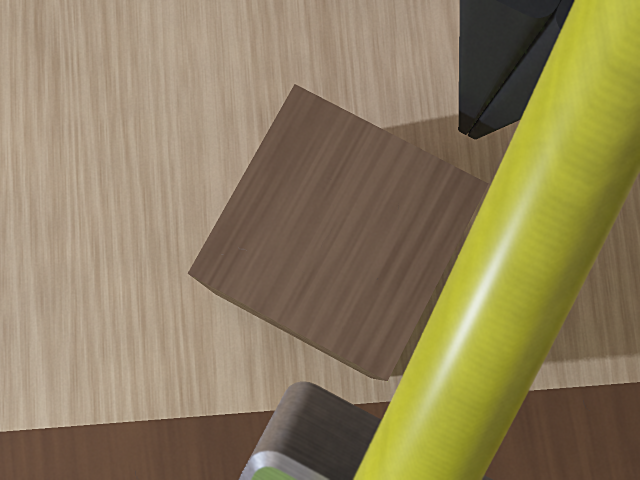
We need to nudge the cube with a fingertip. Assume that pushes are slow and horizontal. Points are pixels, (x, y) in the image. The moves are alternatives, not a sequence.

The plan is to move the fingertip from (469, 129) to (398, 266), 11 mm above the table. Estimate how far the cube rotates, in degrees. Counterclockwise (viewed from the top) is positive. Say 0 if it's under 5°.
-23

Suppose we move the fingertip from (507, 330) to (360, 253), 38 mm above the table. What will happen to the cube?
It slides along with almost no turn.

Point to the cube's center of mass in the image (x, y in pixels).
(336, 245)

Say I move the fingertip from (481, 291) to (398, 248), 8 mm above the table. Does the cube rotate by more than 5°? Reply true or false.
true

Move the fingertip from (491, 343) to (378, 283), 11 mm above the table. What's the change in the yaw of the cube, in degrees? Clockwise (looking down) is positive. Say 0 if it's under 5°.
0

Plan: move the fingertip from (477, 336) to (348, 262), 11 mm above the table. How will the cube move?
It slides along with almost no turn.
